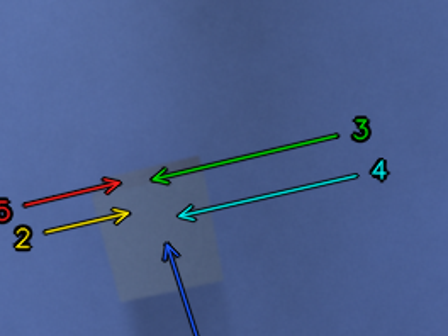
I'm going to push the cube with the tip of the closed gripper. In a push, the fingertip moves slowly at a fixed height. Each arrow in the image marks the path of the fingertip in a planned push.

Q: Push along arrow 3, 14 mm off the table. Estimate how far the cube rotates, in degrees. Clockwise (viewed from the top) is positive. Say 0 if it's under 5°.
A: -44
